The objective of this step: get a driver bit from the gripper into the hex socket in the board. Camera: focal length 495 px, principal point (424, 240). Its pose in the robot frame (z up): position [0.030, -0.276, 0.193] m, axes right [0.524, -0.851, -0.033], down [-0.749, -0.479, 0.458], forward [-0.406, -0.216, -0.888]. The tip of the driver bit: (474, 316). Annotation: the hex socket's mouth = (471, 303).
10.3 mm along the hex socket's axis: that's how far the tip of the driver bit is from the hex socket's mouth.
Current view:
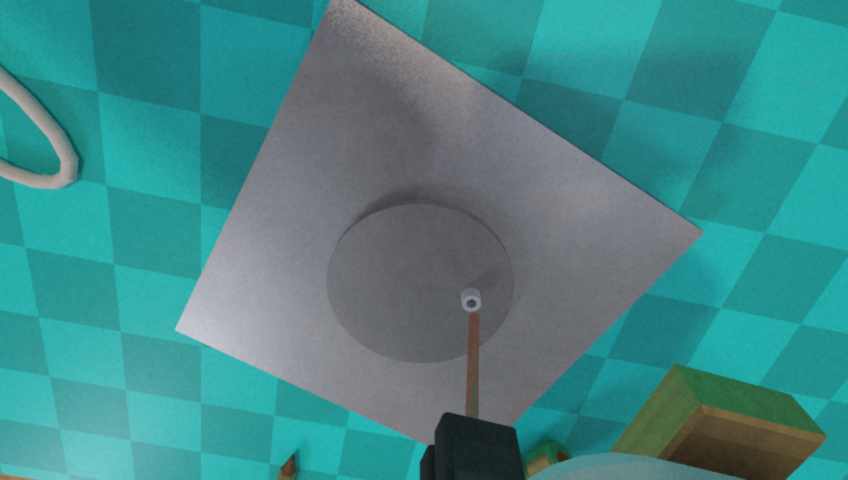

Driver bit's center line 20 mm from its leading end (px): (473, 354)
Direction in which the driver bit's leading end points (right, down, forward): [0.10, -0.42, 0.90]
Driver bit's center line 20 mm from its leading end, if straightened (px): (477, 356)
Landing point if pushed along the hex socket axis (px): (472, 298)
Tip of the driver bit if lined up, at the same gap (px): (473, 321)

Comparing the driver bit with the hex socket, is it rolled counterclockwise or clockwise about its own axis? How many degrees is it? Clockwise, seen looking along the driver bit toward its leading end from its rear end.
Can't tell exactly from this view: somewhere between 4.0° counterclockwise and 34.0° counterclockwise. A closer look or another angle would help.

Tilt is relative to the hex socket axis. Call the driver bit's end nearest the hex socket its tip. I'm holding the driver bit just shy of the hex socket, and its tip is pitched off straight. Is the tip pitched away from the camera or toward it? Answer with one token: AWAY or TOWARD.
AWAY

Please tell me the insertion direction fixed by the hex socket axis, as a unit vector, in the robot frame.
[0.00, 0.00, -1.00]

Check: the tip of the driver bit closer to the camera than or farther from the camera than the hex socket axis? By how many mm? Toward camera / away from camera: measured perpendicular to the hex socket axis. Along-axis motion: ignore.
2.2 mm closer

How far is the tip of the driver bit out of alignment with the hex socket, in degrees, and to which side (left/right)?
3.7 degrees, right

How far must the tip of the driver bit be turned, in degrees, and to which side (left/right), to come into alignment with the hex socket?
3.7 degrees, left

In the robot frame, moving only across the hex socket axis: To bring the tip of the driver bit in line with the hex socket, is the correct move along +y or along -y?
-y

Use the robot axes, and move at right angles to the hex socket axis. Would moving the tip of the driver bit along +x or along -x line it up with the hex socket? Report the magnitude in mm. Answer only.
2.0 mm -x
